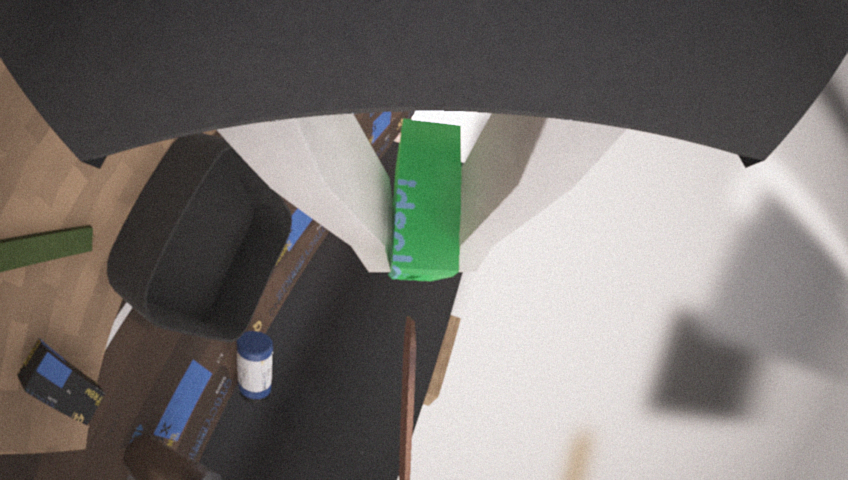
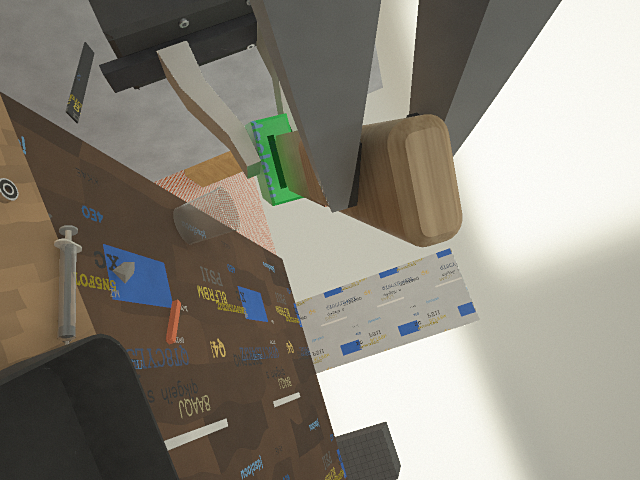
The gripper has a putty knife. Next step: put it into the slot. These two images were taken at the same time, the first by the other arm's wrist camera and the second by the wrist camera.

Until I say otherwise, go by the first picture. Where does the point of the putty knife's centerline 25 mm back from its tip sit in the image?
x=407, y=390
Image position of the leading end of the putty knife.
x=410, y=318
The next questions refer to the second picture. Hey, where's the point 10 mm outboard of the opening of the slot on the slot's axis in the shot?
x=280, y=162
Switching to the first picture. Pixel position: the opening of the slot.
x=412, y=277
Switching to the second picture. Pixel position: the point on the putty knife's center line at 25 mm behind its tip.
x=291, y=164
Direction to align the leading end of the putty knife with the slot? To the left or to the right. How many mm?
0 mm
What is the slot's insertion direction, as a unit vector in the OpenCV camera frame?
[-0.24, -0.18, 0.95]
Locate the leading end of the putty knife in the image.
x=281, y=162
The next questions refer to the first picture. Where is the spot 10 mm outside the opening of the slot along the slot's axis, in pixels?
x=410, y=307
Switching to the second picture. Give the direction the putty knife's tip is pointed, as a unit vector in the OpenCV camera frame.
[-0.24, -0.18, 0.95]
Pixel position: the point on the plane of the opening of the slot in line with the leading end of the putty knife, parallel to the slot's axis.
x=277, y=162
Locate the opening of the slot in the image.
x=277, y=162
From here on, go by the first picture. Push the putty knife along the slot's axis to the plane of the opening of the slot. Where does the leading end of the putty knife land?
x=412, y=277
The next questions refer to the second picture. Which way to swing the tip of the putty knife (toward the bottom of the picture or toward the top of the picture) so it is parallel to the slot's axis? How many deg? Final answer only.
0°
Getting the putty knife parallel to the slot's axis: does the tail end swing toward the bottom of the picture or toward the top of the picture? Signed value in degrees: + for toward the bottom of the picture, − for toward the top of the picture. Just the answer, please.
0
